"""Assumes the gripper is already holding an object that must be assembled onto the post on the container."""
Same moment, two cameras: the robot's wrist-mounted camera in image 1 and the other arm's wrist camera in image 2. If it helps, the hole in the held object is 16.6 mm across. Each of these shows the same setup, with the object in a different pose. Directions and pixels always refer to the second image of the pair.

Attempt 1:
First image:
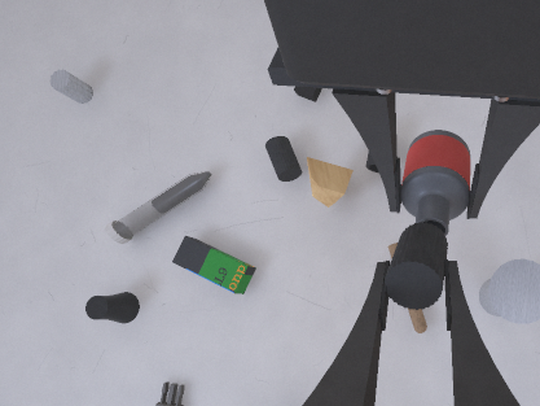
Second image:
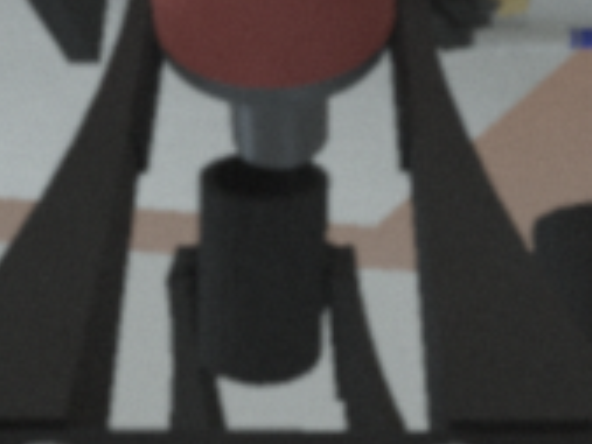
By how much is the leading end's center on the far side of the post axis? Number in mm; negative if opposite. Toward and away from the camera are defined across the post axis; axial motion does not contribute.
0.0

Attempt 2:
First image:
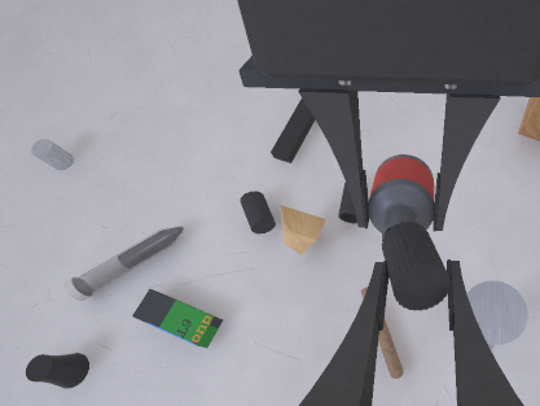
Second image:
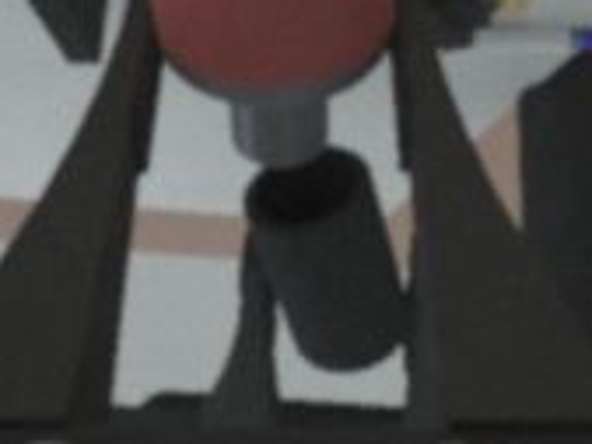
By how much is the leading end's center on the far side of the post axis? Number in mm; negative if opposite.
-3.1

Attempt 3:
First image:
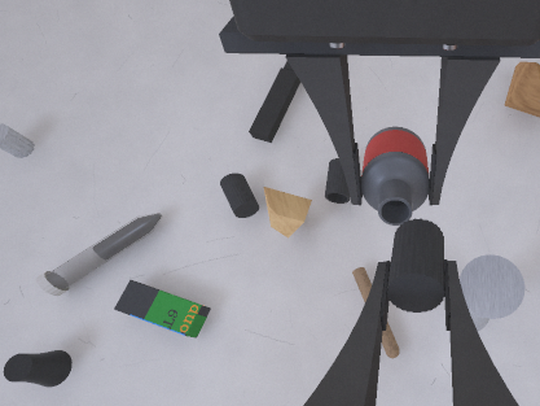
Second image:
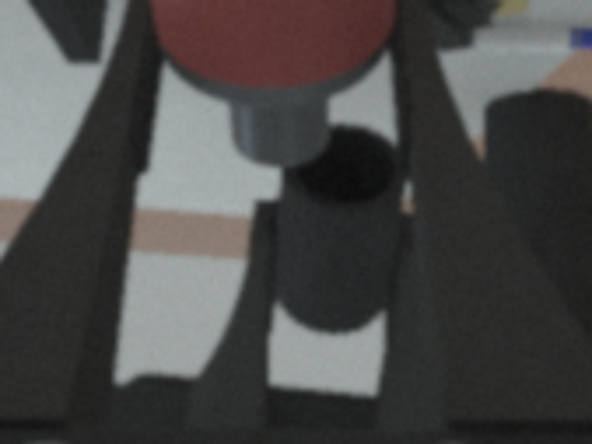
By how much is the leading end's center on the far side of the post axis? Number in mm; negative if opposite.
5.0

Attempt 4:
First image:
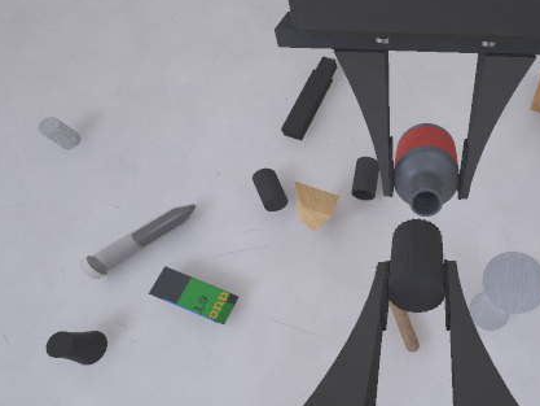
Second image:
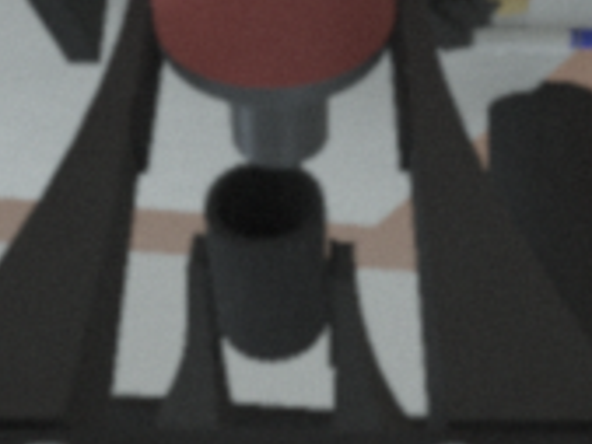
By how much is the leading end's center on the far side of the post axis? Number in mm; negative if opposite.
4.9
